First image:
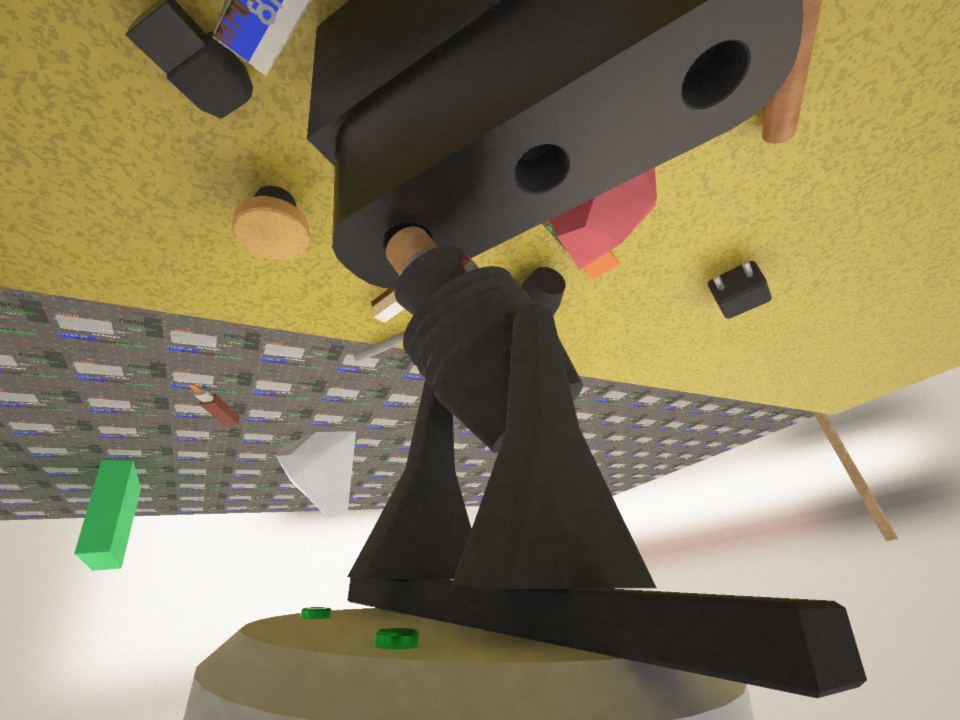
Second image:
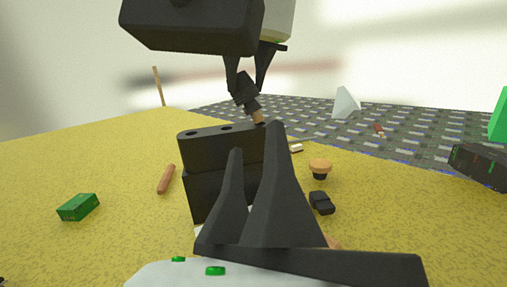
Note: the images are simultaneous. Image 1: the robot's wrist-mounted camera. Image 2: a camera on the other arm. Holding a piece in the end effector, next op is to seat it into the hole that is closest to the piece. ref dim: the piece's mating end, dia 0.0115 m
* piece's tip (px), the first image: x=406, y=245
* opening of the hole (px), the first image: x=408, y=242
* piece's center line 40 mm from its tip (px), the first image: x=499, y=367
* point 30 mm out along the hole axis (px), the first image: x=416, y=341
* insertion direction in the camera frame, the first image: [-0.14, -0.86, 0.50]
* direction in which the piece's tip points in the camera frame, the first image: [-0.56, -0.74, 0.37]
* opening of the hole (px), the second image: x=259, y=123
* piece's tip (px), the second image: x=259, y=121
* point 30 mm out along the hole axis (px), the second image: x=257, y=95
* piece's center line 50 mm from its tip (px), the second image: x=237, y=79
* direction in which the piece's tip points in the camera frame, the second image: [0.47, 0.86, 0.19]
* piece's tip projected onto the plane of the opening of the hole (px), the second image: x=259, y=123
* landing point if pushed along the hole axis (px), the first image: x=405, y=237
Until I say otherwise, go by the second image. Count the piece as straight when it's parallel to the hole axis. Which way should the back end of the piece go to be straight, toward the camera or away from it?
Toward the camera, by 11°.
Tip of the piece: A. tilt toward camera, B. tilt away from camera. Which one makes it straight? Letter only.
B
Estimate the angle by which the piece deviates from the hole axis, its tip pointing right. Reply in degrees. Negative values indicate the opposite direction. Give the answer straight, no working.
24
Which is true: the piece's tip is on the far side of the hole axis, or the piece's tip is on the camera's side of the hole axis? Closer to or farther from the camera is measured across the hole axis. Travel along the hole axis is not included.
camera's side
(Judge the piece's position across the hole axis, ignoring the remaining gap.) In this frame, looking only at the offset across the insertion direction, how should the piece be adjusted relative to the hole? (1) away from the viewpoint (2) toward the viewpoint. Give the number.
1
